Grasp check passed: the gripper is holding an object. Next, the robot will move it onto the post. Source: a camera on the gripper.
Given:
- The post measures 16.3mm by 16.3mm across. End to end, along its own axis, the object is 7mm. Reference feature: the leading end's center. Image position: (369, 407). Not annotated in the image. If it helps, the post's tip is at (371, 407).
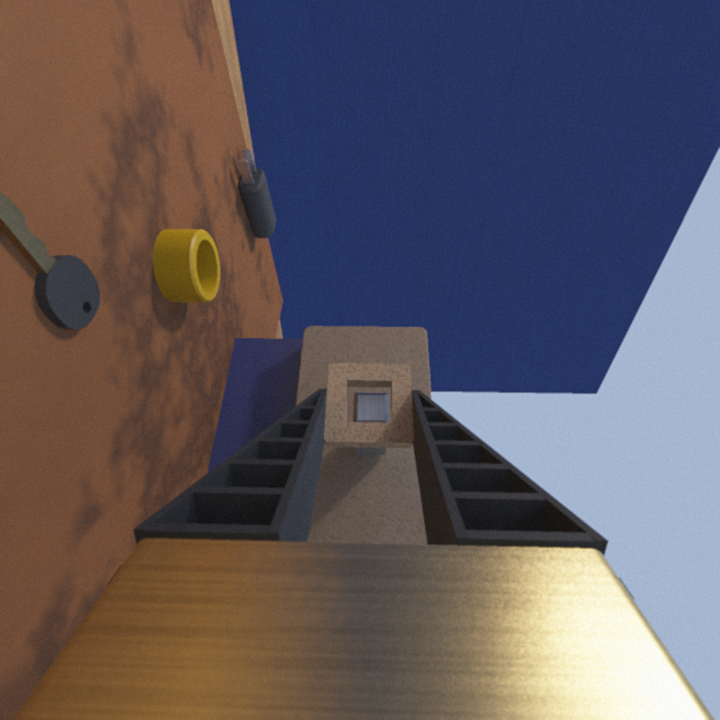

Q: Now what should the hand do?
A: It's lined up and straight, so push it straight on.
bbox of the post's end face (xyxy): [357, 394, 384, 420]
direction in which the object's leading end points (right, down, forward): [0.01, 0.49, 0.87]
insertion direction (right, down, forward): [0.02, 0.49, 0.87]
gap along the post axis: 1.1 mm
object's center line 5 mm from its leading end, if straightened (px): (369, 402)
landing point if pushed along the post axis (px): (369, 408)
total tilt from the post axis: 0°
